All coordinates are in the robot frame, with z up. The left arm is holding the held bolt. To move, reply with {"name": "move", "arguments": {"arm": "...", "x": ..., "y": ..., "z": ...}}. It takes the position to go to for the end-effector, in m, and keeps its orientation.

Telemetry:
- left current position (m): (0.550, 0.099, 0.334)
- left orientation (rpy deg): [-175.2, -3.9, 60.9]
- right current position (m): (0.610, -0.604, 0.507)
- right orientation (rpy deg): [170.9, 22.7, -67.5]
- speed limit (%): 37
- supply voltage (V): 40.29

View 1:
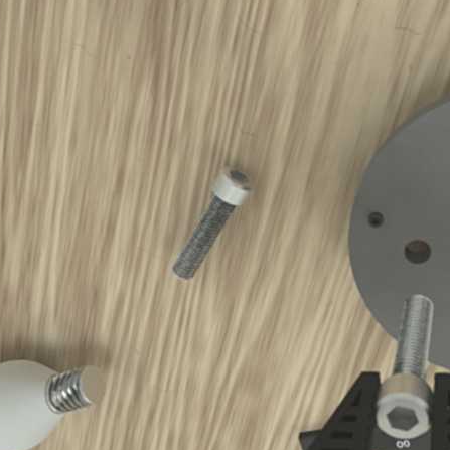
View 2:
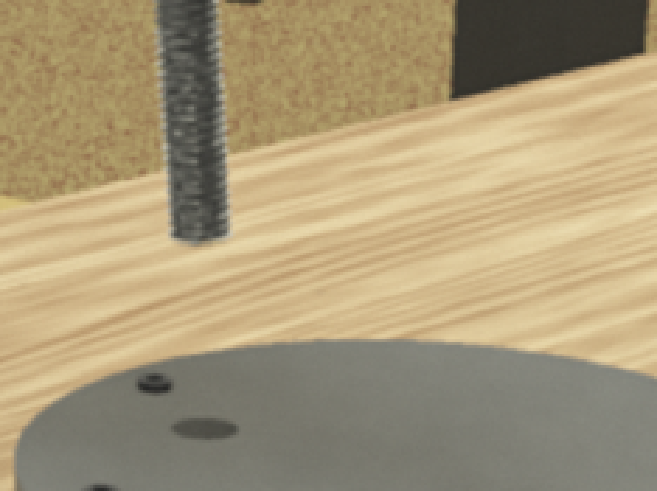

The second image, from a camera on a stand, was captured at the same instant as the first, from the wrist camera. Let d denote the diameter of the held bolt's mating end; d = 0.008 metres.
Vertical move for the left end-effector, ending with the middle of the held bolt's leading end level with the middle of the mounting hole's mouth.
{"name": "move", "arguments": {"arm": "left", "x": 0.550, "y": 0.099, "z": 0.309}}
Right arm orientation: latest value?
[170.9, 22.7, -67.5]
